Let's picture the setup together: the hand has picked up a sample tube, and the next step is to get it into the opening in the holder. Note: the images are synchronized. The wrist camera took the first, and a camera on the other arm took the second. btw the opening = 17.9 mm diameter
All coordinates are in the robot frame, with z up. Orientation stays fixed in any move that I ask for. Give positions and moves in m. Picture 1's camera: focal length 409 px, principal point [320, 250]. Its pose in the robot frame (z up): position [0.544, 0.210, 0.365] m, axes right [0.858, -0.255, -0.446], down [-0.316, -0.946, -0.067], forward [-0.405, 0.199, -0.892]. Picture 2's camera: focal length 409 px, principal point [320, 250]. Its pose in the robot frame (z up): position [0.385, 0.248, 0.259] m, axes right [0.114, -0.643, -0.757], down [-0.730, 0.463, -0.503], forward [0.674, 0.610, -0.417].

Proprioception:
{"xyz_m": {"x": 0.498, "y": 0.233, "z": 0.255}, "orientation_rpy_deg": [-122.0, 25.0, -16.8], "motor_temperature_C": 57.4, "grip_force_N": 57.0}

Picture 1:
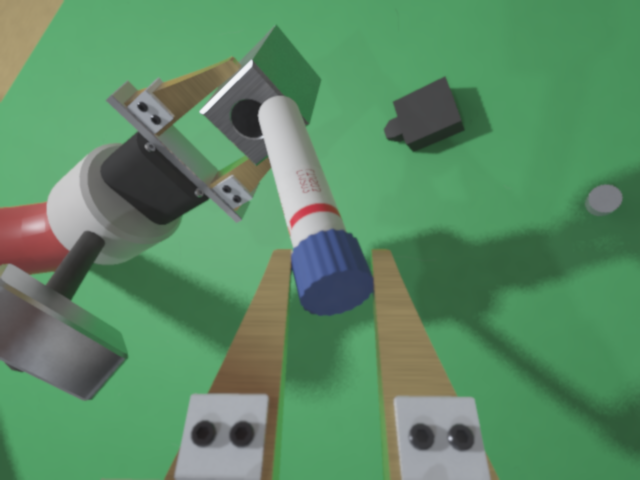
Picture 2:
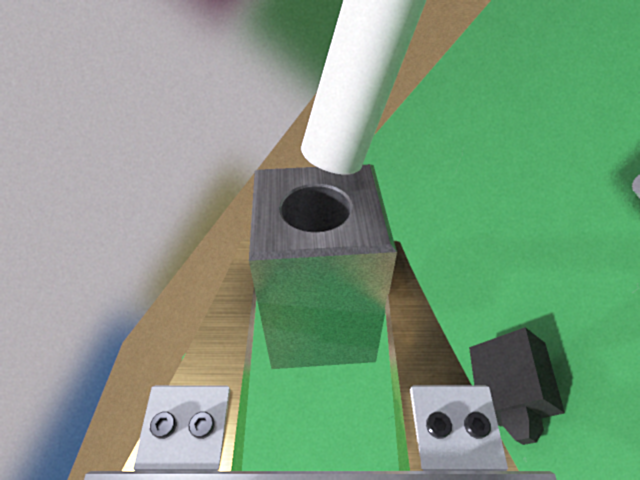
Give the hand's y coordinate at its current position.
0.233

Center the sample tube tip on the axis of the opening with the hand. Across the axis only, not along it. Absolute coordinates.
{"x": 0.484, "y": 0.235, "z": 0.257}
